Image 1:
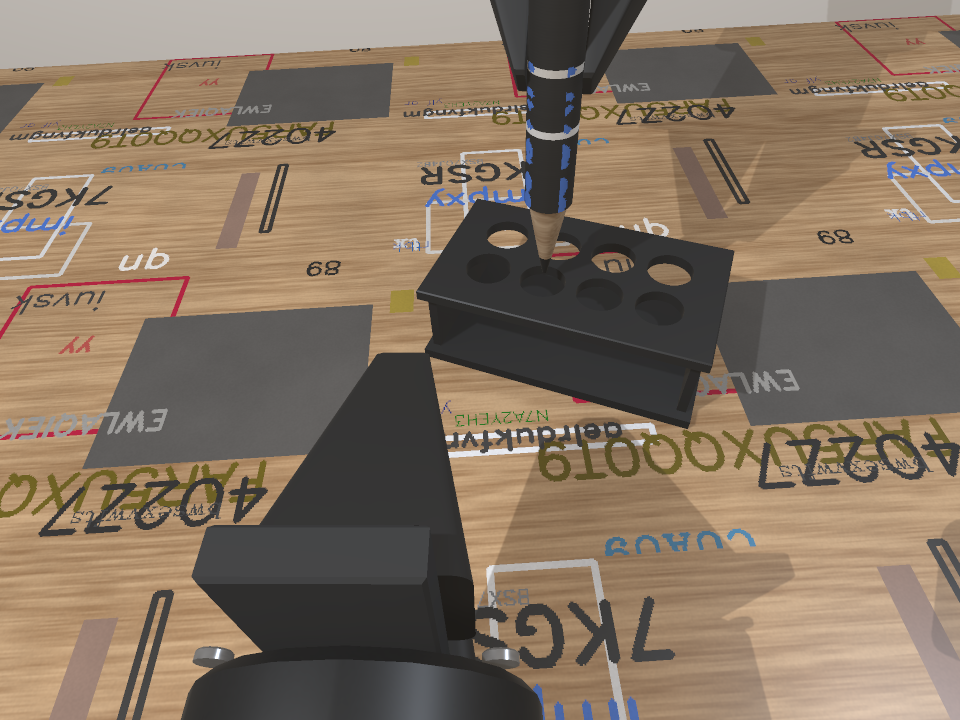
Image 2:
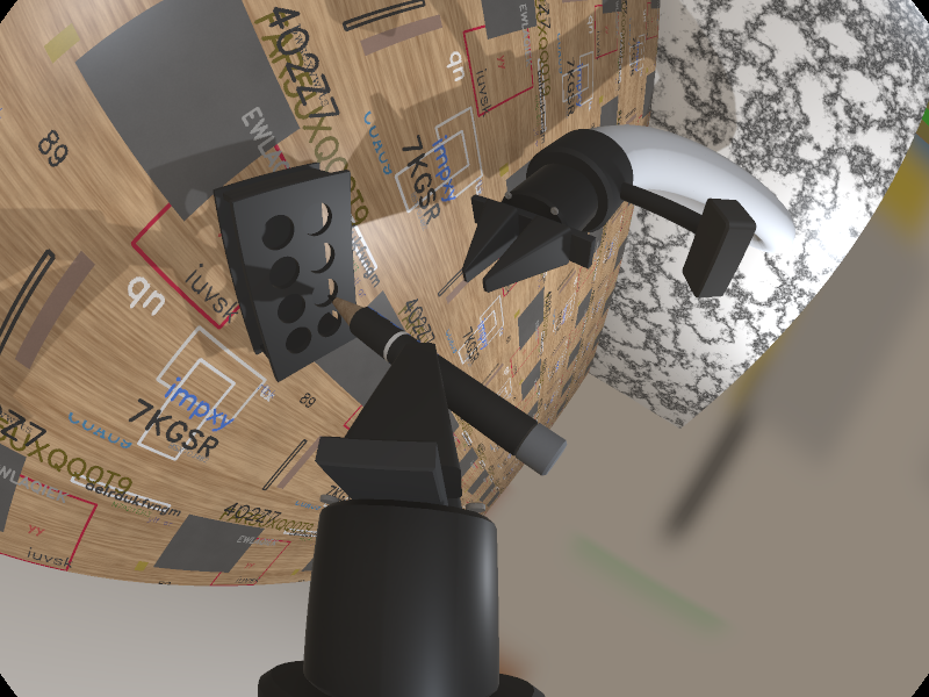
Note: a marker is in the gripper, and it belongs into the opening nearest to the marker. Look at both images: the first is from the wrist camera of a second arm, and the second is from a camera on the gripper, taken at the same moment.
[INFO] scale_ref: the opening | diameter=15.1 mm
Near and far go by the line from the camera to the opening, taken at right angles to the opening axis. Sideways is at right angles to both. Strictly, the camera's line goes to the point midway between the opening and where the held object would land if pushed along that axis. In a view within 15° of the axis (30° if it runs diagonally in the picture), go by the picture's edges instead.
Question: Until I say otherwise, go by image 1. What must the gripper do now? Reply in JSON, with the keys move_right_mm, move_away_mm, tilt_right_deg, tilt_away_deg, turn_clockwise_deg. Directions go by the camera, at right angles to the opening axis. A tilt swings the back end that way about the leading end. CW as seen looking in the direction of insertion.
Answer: {"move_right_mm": -0.4, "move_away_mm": -0.2, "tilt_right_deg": 0, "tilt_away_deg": 0, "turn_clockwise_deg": 0}
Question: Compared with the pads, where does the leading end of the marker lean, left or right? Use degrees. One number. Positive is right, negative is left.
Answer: 0
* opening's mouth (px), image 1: (542, 280)
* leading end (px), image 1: (544, 271)
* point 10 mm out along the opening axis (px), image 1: (544, 257)
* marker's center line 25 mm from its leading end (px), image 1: (548, 206)
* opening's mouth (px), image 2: (325, 293)
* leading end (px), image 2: (328, 295)
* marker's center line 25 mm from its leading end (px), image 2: (359, 319)
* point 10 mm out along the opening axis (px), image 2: (336, 301)
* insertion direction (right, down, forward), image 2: [-0.76, -0.49, 0.43]
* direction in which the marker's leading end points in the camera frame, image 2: [-0.76, -0.49, 0.42]
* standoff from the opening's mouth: 3.8 mm
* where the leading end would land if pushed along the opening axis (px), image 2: (324, 292)
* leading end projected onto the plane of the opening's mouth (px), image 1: (543, 280)
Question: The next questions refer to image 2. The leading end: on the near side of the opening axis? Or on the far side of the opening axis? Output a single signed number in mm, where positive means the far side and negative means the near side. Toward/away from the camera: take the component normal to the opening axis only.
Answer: -0.5
